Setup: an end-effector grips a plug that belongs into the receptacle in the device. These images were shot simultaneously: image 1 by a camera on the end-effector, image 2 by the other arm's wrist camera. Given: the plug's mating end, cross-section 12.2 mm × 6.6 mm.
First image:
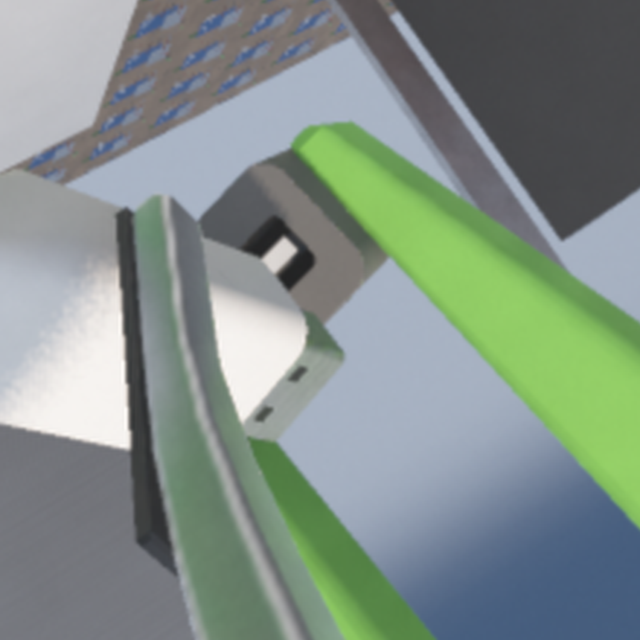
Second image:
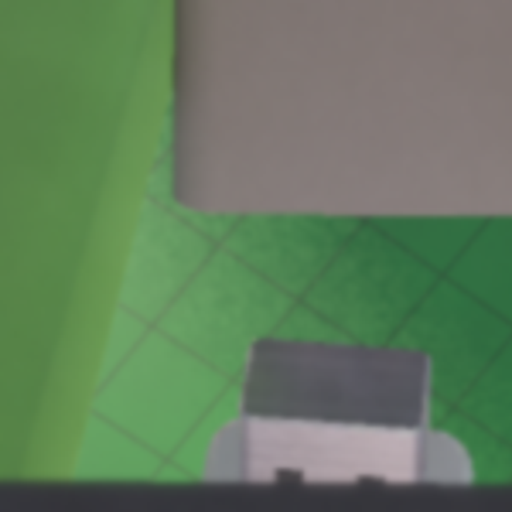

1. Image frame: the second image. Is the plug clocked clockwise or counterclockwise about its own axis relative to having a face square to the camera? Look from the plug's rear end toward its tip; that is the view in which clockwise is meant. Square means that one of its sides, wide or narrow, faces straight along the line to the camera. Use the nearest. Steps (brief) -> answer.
Across its tip, its midline runs from (243, 375) to (428, 390)
Square to the camera, that would run from (243, 383) to (428, 382)
So it's rolled about 6° counterclockwise
Final answer: Counterclockwise
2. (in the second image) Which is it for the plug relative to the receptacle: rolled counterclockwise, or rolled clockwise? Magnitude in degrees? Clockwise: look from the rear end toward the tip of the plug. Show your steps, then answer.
Across its tip, its midline runs from (243, 375) to (428, 390)
Matched to the receptacle, that would run from (243, 381) to (428, 384)
So it's rolled about 4° counterclockwise
Final answer: Counterclockwise, 4°
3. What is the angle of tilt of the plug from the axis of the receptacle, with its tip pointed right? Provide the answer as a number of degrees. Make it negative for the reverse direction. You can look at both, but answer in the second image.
0
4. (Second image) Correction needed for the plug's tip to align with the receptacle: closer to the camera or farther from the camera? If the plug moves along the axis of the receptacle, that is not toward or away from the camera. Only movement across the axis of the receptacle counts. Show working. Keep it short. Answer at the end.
The second image: tip at (335, 382), receptacle at (327, 170)
The first image: tip at (293, 376), receptacle at (259, 274)
Let g be the gap along the axis, d the offset away from the second image's camera, and s the offset to the right in the second image
s ≈ 0.7 mm
In the second image it looks 13.4 mm out along the axis: 0.94 g - 0.33 d = 13.4
In the first image it looks 9.9 mm across the axis (down is positive): -0.99 d + 0.14 s = 9.9
Solving: g = 10.8 mm, d = -9.9 mm
Final answer: Farther
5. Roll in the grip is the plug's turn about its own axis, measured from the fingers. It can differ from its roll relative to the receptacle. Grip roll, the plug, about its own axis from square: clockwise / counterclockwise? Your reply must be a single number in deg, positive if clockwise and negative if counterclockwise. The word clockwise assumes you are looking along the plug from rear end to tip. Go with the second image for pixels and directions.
-13
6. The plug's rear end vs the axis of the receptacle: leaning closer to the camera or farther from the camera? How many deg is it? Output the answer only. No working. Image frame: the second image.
Farther, 28°
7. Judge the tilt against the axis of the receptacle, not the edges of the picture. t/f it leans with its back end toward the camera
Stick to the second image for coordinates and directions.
false
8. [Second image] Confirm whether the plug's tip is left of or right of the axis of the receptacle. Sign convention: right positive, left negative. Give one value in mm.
0.7
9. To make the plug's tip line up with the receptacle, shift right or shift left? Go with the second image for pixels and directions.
Left
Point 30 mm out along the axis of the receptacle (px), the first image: (169, 338)
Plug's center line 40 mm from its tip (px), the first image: (28, 301)
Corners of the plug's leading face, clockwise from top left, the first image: (312, 309), (350, 358), (273, 446), (239, 394)
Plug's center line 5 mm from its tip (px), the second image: (335, 431)
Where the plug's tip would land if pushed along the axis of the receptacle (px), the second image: (337, 223)
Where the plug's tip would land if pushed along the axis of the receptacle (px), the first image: (318, 351)
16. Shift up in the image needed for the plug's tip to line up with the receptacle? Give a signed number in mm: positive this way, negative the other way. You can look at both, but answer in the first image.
7.6
